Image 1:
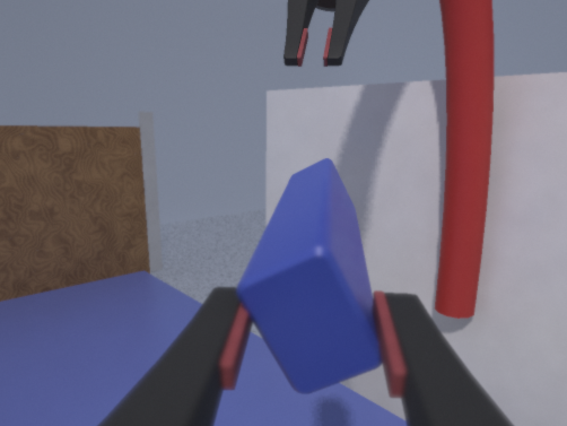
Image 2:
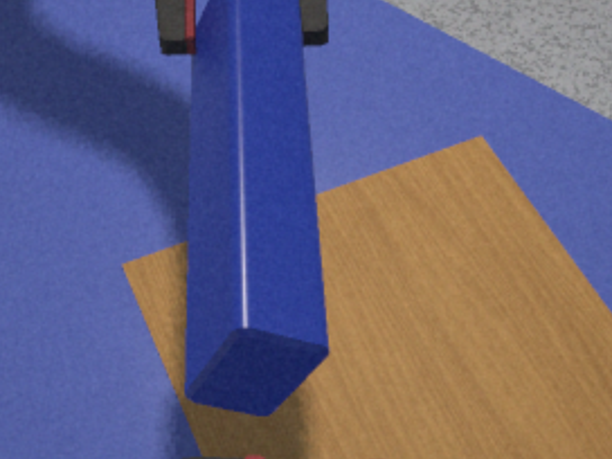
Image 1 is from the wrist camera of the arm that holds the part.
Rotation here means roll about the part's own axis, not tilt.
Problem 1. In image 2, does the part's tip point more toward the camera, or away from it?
Toward
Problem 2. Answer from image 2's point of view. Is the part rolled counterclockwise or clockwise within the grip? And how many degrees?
28° clockwise
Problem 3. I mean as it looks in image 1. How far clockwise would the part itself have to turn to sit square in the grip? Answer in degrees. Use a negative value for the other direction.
+28
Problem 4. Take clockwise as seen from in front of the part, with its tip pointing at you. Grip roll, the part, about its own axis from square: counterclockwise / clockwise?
Clockwise
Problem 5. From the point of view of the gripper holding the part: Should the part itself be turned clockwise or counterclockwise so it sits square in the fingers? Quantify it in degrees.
28° clockwise
